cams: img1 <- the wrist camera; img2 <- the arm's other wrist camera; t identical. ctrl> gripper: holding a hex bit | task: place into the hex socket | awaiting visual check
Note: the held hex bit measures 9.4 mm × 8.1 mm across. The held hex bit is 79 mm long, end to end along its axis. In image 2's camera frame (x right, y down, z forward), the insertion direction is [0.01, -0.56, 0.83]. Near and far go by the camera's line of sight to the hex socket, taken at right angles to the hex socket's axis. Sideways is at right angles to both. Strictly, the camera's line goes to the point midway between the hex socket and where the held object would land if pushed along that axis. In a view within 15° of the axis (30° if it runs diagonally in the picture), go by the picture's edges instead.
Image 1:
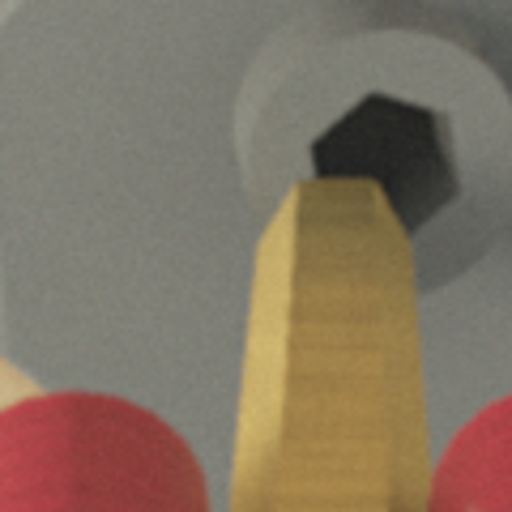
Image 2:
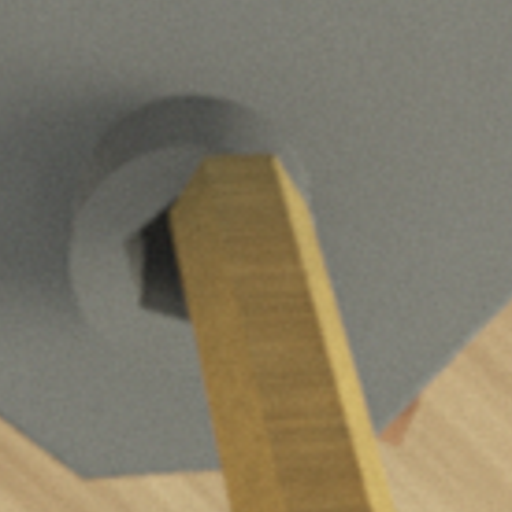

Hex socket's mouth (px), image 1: [385, 168]
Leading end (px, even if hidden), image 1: [334, 243]
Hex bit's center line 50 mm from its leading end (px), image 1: [332, 491]
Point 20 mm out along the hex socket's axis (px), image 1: [427, 272]
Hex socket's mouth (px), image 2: [192, 263]
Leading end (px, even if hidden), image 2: [237, 205]
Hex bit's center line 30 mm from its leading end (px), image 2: [292, 431]
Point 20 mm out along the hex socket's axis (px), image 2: [189, 387]
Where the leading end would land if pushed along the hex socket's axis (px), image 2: [237, 202]
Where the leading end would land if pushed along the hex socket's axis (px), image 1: [333, 240]

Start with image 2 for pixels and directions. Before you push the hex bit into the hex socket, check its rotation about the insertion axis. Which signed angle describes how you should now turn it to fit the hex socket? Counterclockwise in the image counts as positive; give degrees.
-19°

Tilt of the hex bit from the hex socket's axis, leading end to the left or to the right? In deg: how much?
Left, 6 degrees

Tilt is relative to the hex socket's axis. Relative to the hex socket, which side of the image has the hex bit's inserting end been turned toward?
Left

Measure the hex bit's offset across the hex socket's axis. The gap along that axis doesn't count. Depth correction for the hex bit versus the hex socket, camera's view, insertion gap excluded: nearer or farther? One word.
farther

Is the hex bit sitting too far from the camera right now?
No

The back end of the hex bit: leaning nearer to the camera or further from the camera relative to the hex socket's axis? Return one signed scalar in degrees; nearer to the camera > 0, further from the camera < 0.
-5

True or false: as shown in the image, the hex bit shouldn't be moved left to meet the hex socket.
False

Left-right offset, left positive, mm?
-3 mm

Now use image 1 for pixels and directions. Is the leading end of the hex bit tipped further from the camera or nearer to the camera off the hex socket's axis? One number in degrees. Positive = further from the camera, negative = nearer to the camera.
7

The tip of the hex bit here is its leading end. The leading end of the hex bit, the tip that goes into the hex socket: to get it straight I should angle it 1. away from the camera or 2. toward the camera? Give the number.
2

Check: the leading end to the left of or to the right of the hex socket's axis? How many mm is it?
Left, 4 mm

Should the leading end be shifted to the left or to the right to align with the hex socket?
Right
